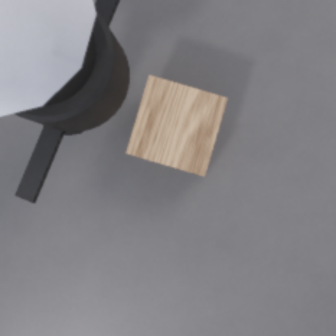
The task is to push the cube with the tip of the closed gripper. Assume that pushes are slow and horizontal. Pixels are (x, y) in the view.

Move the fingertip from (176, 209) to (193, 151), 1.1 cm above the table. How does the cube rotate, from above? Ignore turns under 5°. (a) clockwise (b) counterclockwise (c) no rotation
b
